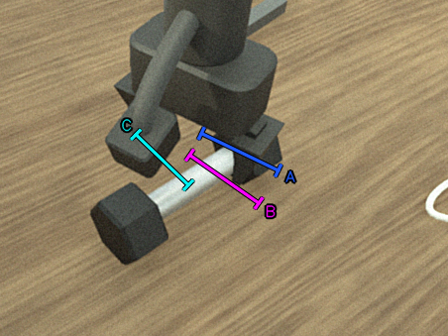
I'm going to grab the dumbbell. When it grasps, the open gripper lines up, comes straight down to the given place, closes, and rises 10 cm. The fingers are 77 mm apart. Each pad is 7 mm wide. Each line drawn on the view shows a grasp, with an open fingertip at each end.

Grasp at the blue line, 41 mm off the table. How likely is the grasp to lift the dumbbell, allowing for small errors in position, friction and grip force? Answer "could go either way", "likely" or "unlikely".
unlikely
